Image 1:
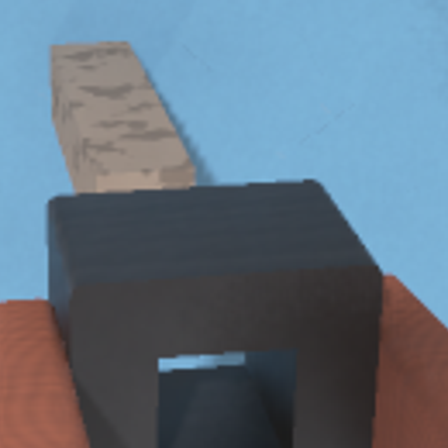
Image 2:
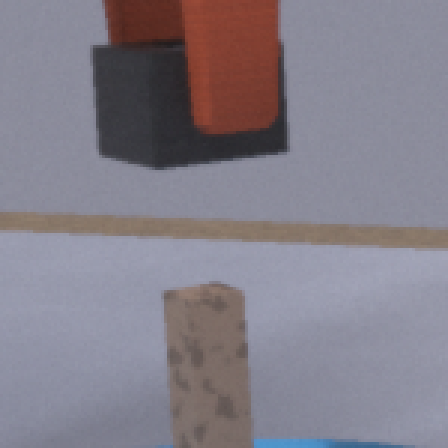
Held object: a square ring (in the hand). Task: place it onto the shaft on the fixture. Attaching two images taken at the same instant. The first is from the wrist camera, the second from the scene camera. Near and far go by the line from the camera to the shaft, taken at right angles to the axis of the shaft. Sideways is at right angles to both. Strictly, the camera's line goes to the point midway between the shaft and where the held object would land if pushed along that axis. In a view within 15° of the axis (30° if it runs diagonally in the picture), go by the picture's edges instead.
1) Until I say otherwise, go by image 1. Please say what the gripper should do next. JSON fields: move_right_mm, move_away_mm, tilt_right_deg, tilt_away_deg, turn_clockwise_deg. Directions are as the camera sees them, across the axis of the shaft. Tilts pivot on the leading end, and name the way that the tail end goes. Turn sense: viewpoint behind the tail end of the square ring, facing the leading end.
{"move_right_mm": -0.1, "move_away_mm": 0.2, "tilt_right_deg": 0, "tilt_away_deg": 0, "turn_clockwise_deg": 0}
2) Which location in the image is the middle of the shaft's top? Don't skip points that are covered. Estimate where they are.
(146, 218)
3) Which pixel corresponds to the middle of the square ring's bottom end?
(185, 313)
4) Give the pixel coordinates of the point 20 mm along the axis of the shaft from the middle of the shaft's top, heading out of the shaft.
(190, 329)
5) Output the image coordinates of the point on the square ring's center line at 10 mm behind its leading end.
(212, 381)
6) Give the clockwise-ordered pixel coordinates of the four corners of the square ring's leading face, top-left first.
(45, 194), (323, 177), (312, 422), (52, 442)
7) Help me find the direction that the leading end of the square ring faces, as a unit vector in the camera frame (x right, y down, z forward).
[-0.07, -0.37, 0.93]
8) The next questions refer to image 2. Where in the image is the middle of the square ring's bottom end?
(192, 154)
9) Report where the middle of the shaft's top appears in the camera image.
(203, 290)
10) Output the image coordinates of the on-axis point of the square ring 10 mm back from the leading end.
(188, 77)
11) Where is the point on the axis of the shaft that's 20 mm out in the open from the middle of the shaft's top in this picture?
(193, 138)
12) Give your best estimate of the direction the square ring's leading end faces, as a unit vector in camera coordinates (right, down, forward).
[0.04, 0.99, 0.12]
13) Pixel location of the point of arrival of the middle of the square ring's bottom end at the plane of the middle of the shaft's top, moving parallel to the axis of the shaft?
(201, 290)
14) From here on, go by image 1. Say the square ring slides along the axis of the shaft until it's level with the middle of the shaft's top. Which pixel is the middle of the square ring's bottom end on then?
(146, 216)
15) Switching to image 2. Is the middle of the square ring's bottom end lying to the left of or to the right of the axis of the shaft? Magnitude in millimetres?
left, 0.2 mm
